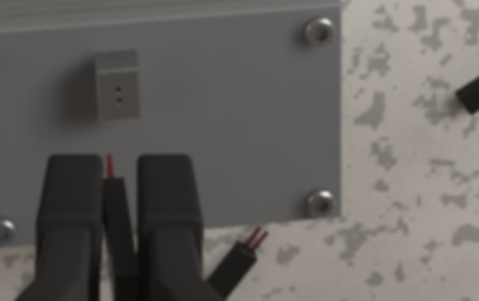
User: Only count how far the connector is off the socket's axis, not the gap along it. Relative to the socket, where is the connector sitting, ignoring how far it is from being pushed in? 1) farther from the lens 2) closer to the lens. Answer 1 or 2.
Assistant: 2
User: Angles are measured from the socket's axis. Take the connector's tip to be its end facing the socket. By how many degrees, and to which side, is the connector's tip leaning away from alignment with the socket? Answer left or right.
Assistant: 3.7 degrees, left
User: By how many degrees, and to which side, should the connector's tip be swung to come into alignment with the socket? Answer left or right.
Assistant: 3.7 degrees, right
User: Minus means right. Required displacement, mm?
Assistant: -2.6 mm
